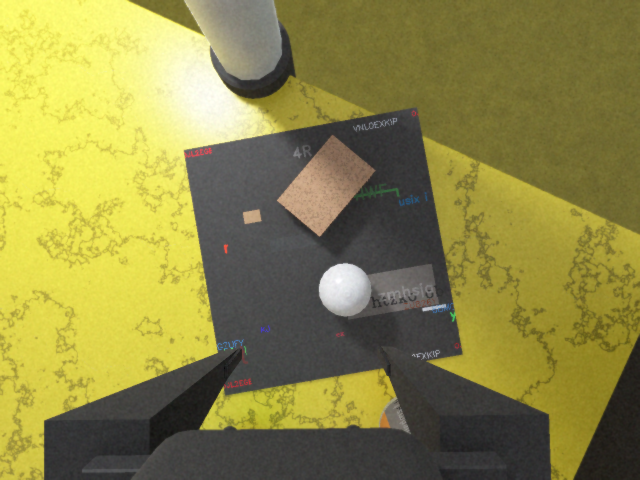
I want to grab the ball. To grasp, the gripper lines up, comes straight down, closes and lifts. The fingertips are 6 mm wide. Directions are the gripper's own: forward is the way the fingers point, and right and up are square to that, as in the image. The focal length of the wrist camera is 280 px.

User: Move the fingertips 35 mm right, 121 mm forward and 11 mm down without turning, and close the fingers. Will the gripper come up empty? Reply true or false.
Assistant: true

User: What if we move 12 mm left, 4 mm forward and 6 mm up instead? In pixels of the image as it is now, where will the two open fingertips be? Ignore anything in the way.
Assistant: [224, 340] and [356, 338]

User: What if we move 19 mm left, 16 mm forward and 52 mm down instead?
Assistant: [222, 424] and [345, 422]
